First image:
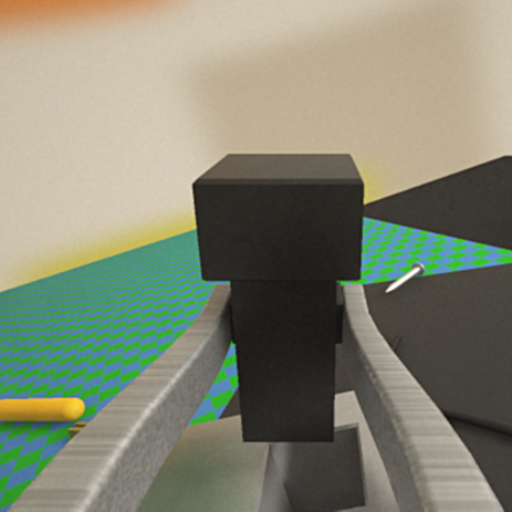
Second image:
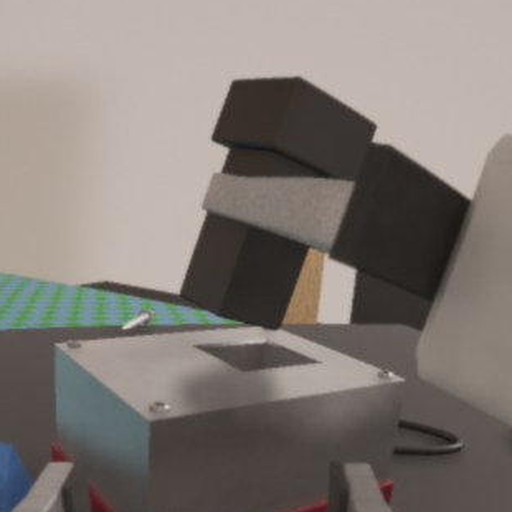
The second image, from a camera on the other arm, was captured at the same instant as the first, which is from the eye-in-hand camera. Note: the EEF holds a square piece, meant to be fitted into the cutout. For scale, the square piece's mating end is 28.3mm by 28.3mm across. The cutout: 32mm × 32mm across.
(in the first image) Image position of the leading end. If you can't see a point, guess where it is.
[291, 412]
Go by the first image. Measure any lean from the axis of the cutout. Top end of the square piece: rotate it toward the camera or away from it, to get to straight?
Away
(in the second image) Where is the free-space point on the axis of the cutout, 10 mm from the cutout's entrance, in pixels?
[258, 326]
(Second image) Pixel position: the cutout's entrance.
[256, 353]
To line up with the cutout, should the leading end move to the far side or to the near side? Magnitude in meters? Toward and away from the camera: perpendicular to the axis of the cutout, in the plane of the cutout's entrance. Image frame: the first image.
0.014 m to the near side
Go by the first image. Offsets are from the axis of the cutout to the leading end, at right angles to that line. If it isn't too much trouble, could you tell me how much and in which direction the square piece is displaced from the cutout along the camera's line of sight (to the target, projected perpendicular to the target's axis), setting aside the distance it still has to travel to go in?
14 mm away from the camera
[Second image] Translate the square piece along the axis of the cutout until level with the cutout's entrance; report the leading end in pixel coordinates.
[225, 344]
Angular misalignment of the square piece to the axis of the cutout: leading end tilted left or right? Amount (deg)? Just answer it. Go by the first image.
12.7 degrees left
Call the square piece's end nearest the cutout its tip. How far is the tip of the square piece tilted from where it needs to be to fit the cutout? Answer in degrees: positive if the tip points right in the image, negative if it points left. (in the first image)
-12.7°
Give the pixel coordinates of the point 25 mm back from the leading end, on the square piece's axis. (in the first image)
[289, 350]
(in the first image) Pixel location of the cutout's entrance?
[310, 469]
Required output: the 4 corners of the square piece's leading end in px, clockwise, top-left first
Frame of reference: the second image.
[182, 297], [236, 310], [274, 330], [218, 317]
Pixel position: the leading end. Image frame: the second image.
[228, 313]
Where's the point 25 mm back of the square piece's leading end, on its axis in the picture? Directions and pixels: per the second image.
[250, 249]
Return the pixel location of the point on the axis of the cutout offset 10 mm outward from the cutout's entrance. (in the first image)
[302, 443]
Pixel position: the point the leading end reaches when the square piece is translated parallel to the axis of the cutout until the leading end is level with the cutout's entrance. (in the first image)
[300, 440]
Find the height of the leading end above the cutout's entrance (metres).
0.012
